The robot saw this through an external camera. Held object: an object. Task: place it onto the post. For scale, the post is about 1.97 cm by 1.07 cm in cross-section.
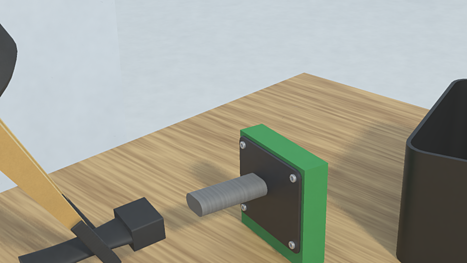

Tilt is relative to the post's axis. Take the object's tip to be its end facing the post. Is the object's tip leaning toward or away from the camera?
It's leaning toward the camera.
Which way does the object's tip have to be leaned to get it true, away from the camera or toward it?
Away
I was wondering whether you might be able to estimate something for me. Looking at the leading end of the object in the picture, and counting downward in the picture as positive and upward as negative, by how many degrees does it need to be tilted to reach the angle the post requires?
+4°
